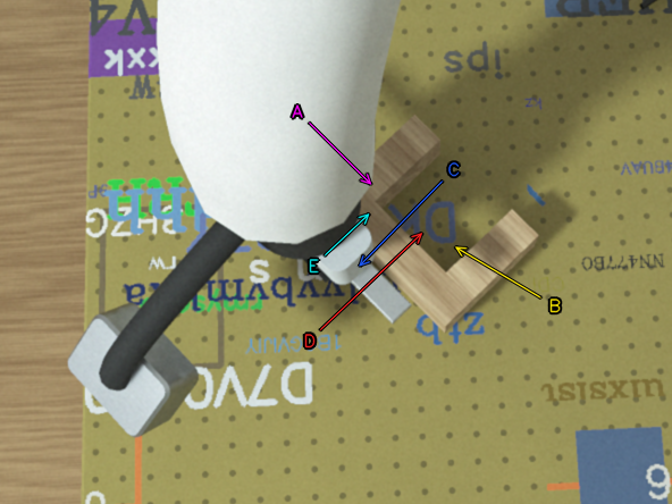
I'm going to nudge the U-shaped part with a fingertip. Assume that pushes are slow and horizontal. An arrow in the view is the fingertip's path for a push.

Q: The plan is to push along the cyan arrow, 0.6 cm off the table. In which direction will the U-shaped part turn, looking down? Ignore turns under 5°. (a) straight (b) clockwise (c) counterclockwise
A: b
